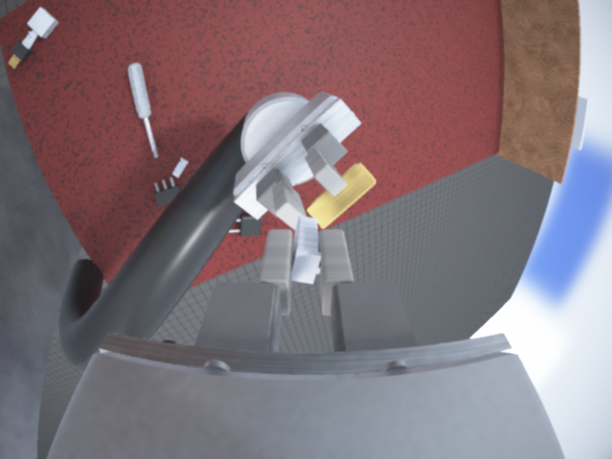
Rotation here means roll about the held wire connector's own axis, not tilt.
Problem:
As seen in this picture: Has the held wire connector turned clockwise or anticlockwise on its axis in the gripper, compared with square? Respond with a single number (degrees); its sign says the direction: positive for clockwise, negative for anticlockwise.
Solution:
12.1
